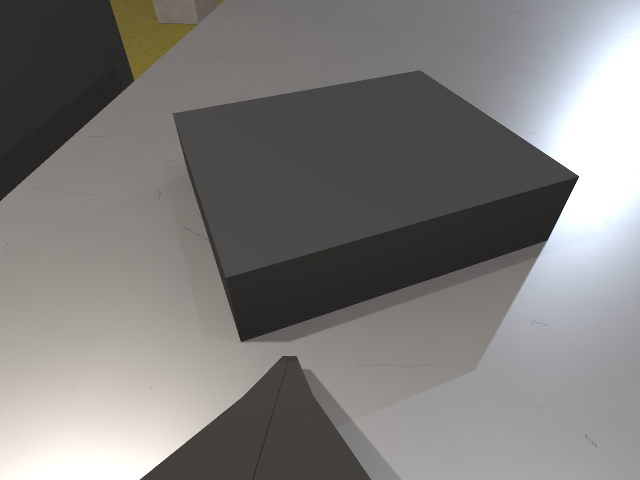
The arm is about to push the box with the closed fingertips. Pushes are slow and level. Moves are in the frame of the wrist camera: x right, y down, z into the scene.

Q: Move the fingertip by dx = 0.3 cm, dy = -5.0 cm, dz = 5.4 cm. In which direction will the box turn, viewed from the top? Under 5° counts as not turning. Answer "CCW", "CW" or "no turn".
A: CW

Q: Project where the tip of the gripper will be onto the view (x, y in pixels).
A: (303, 236)

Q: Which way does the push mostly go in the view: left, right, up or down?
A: up

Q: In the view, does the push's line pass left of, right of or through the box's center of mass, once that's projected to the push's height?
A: Left of it

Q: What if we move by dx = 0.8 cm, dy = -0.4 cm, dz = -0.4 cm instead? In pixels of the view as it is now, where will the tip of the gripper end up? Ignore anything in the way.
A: (310, 361)
